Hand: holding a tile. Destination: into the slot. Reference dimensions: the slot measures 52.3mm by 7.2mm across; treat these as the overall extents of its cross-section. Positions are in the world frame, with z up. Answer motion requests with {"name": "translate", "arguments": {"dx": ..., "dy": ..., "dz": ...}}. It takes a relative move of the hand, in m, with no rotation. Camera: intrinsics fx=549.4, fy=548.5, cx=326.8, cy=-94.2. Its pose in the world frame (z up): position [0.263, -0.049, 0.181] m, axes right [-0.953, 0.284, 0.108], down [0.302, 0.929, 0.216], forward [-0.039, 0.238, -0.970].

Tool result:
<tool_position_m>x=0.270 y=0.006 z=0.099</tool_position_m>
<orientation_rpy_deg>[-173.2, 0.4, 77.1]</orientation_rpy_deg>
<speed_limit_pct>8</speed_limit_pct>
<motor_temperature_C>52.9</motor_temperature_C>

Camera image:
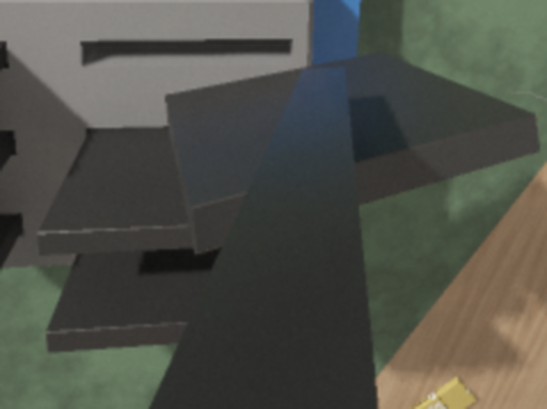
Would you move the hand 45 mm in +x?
{"name": "translate", "arguments": {"dx": 0.045, "dy": 0.000, "dz": 0.000}}
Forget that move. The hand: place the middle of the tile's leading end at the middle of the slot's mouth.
{"name": "translate", "arguments": {"dx": 0.022, "dy": -0.007, "dz": -0.017}}
